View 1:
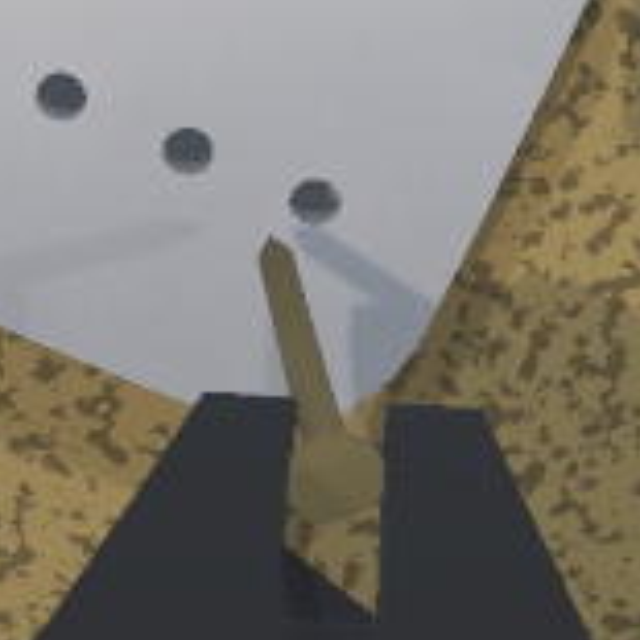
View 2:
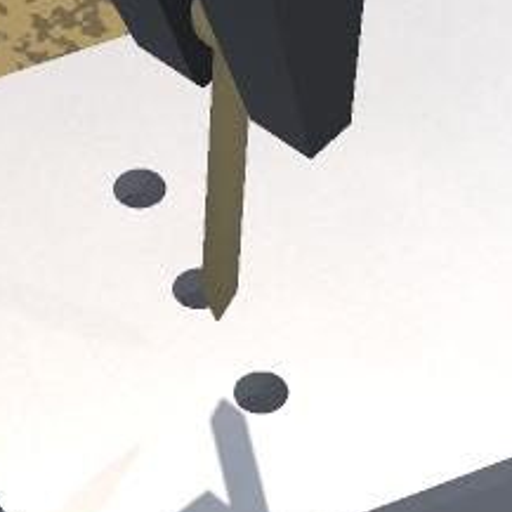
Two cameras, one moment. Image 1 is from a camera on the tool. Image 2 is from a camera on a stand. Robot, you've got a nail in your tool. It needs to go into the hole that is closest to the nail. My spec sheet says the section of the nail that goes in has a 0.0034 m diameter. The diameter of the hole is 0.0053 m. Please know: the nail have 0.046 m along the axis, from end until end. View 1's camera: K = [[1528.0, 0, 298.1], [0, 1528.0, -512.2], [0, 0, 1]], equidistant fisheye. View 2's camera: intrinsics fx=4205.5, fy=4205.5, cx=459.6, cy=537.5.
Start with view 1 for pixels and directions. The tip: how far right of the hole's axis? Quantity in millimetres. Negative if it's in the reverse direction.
-5
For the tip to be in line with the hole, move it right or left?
Right
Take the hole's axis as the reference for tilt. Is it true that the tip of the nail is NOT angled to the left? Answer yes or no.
no
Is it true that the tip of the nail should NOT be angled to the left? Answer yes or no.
yes
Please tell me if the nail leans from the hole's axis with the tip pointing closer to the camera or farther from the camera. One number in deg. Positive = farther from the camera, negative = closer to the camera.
-2
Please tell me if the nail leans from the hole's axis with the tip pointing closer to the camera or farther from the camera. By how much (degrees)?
Closer, 2°
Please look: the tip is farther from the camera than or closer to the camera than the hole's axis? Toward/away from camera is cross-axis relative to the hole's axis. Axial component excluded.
Farther
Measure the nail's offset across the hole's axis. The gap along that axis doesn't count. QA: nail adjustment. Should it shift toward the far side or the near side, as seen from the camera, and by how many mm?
Near side, 1 mm
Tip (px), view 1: (270, 238)
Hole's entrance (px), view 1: (314, 202)
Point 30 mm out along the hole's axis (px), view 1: (324, 318)
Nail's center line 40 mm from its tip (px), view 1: (323, 439)
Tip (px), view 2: (217, 318)
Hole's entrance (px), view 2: (261, 392)
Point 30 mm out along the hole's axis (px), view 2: (258, 183)
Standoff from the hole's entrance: 8 mm
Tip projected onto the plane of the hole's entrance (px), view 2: (219, 373)
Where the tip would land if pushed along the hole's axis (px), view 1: (270, 210)
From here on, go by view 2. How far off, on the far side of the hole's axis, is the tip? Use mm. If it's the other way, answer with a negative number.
2
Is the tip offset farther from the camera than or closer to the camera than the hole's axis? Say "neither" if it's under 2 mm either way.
Farther
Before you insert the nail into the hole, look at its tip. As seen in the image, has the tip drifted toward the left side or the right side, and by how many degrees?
The left side, 3 degrees
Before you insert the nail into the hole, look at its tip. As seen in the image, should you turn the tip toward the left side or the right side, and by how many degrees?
The right side, 3 degrees
